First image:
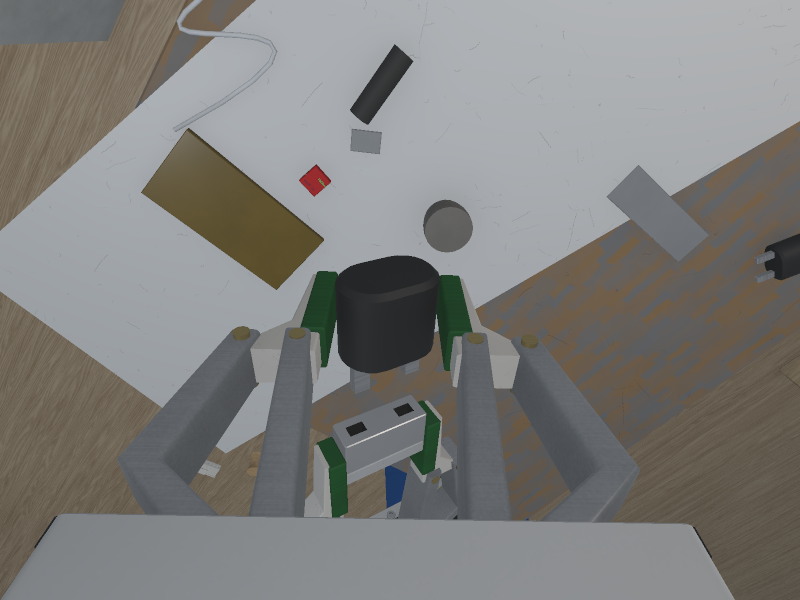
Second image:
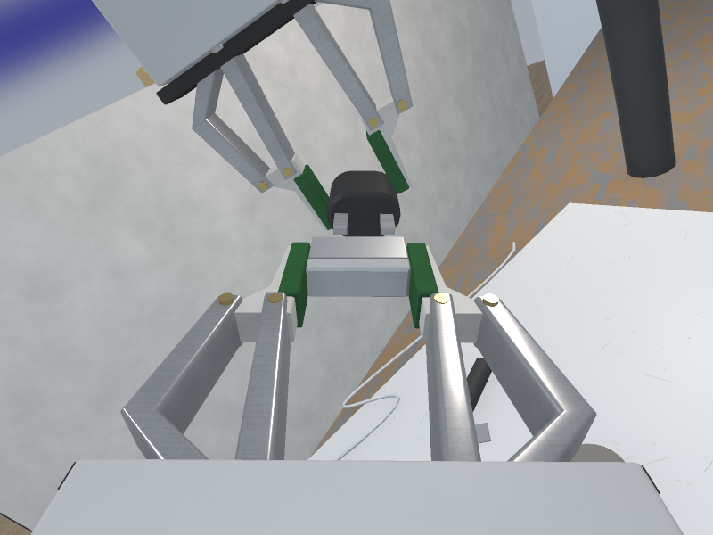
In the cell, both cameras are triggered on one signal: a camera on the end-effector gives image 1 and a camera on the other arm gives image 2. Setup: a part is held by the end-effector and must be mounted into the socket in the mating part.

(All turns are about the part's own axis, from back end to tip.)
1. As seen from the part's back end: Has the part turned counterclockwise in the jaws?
Yes
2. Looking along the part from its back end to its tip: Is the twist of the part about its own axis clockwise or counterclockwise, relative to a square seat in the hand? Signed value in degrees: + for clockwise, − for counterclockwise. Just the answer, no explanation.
-30
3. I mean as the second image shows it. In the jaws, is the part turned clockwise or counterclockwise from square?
Clockwise
